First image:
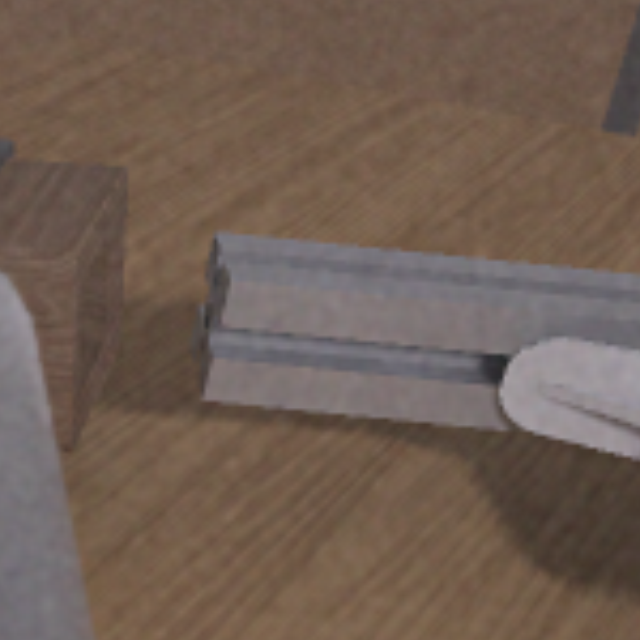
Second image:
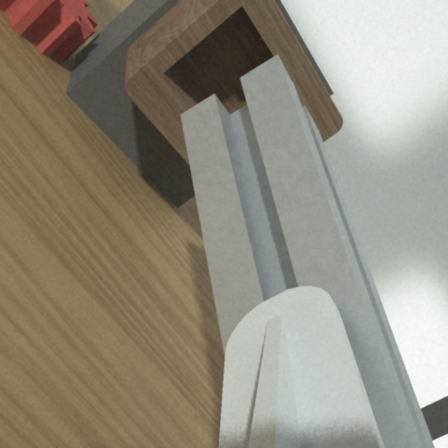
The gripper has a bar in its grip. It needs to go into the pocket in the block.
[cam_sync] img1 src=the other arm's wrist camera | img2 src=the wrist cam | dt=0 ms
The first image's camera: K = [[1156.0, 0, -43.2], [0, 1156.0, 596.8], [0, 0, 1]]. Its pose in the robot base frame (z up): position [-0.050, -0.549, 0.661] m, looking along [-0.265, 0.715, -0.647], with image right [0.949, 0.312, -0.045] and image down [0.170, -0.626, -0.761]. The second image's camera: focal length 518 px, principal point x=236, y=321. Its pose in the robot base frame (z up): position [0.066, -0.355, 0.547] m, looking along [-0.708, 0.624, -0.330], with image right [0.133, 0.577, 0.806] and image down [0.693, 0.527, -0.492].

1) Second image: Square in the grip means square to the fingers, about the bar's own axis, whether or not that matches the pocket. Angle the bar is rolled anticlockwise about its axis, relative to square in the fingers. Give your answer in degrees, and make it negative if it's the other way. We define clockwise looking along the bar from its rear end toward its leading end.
-1

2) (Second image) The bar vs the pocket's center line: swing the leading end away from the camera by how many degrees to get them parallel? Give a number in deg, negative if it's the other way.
+16

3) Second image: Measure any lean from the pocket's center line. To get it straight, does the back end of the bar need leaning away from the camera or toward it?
Toward the camera

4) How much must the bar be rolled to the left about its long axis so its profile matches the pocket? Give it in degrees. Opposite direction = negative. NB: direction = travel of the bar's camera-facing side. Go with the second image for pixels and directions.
+4

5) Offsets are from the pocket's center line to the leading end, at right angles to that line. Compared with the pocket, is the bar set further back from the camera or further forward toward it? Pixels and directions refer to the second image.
Further back

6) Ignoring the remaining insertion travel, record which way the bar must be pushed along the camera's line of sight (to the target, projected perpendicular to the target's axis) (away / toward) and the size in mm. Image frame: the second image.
Toward, 2.8 mm
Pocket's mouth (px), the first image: x=93, y=314
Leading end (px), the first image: x=208, y=315
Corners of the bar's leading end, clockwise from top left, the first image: x=214, y=231, x=231, y=280, x=202, y=400, x=189, y=345
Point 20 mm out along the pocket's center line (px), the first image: x=174, y=322
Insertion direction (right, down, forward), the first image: [-0.95, -0.17, 0.27]
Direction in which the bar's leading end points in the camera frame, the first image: [-1.00, -0.10, -0.01]
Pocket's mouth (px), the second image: x=230, y=81
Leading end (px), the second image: x=252, y=123
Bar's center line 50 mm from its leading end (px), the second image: x=292, y=263
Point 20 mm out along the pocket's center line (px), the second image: x=239, y=106
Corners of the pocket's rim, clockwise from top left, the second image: x=163, y=73, x=242, y=5, x=294, y=89, x=221, y=145
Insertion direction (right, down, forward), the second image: [-0.13, -0.69, 0.71]
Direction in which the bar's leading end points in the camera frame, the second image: [-0.17, -0.86, 0.48]
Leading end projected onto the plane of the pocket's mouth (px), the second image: x=239, y=87
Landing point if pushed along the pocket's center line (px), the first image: x=96, y=303

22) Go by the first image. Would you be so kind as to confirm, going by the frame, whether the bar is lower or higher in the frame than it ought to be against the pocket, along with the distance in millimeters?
Higher, 2.6 mm

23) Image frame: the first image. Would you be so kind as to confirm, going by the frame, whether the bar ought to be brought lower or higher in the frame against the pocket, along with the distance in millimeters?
Lower, 2.6 mm
